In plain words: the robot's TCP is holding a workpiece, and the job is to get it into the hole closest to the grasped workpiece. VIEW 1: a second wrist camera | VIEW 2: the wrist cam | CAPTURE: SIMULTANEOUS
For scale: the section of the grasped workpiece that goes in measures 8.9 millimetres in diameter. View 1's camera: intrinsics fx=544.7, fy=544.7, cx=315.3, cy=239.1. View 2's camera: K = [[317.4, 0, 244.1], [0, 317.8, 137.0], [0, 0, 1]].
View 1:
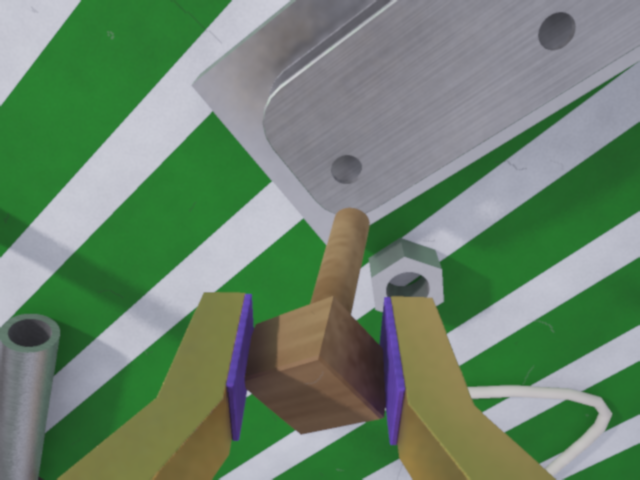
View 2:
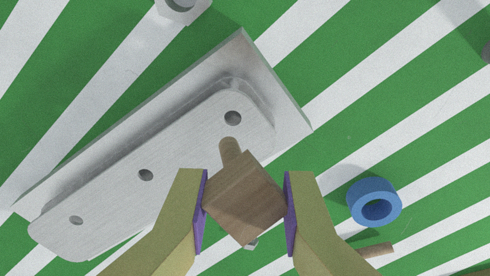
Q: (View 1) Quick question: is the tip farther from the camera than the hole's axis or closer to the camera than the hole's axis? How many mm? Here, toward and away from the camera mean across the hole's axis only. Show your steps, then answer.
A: View 1: tip at [351, 221], hole at [346, 169]
View 2: tip at [228, 145], hole at [232, 118]
Let g be the gap along the axis, d the offset away from view 1's camera, and s the offset to the right in view 1
s ≈ 0.3 mm
In view 1 it looks 12.8 mm out along the axis: 0.41 g + 0.91 d = 12.8
In view 2 it looks 12.1 mm out along the axis: 0.48 g - 0.86 d + 0.19 s = 12.1
Solving: g = 27.8 mm, d = 1.5 mm
Answer: 1.5 mm farther

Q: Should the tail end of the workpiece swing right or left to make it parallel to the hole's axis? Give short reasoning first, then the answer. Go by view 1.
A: Tip at [351, 221]
50 mm back along its center line: [309, 399]
If it were straight, that would be at [363, 367]
The difference has a component of 58.4 px left
At about 5.76 px/mm, that's 58.4 / 5.76 = 10.1 mm
Its tail end leans asin(10.1 / 50) = 12° that way, so its tip points right
Answer: right

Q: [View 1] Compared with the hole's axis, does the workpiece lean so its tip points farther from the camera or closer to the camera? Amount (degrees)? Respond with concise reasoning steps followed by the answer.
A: Tip at [351, 221]
50 mm back along its center line: [309, 399]
If it were straight, that would be at [363, 367]
The difference has a component of 35.8 px farther from the camera
At about 4.16 px/mm, that's 35.8 / 4.16 = 8.6 mm
Its tail end leans asin(8.6 / 50) = 10° that way, so its tip points closer to the camera
Answer: 10° closer

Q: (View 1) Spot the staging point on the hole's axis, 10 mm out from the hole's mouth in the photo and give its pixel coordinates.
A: [347, 184]

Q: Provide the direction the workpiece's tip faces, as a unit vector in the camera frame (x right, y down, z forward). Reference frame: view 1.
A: [0.20, -0.66, 0.72]

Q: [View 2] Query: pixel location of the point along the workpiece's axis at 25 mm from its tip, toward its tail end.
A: [236, 171]

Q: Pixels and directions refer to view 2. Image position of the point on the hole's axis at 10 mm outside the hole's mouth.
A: [231, 128]

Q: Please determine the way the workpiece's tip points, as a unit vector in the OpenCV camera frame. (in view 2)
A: [-0.17, -0.35, 0.92]

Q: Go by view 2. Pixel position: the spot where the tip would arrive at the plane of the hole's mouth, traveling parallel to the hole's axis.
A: [231, 115]

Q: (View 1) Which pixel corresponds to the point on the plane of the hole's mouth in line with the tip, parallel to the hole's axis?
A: [348, 174]
